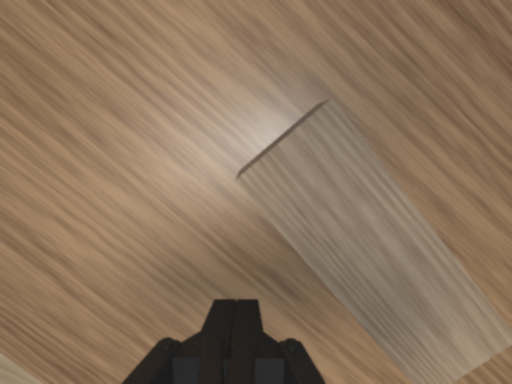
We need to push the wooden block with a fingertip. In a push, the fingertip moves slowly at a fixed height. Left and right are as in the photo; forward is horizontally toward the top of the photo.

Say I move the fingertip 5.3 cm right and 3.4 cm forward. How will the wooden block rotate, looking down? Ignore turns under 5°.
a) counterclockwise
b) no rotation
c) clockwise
c
